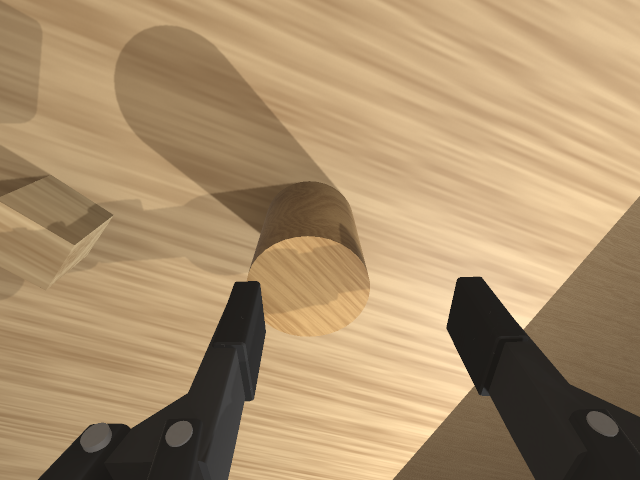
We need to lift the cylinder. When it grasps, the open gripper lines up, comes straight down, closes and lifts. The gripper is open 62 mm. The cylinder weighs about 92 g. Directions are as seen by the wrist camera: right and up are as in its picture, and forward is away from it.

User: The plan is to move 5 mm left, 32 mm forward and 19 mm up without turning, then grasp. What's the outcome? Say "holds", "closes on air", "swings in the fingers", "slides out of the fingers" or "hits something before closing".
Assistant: hits something before closing
